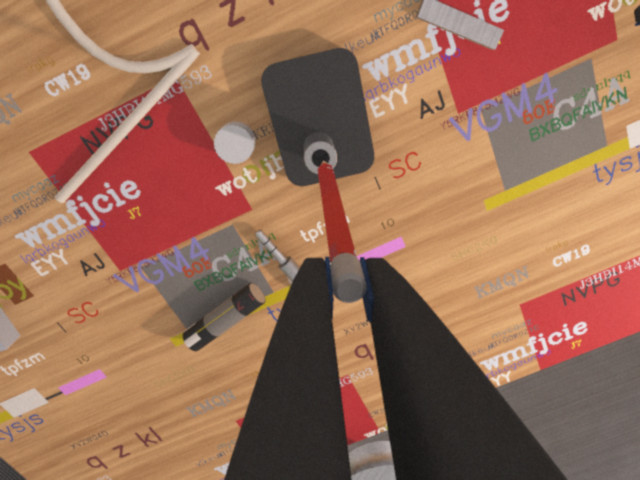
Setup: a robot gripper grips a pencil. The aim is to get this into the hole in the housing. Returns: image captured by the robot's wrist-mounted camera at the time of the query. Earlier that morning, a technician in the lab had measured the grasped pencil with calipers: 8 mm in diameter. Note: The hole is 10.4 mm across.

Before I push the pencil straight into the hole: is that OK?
Not yet. Move the pencil 3 mm toward the bottom of the picture. Then guide it straight in.
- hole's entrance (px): (320, 158)
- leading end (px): (323, 161)
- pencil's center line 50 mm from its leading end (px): (329, 191)
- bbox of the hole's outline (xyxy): [311, 149, 329, 167]
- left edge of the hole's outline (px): (311, 158)
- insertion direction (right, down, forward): [-0.07, -0.40, 0.92]
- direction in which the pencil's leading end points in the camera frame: [-0.07, -0.40, 0.92]
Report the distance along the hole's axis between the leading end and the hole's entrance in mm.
Unclear from nearly end-on: roughly 15 to 40 mm. A look from the side would settle it.
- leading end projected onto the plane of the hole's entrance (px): (321, 152)
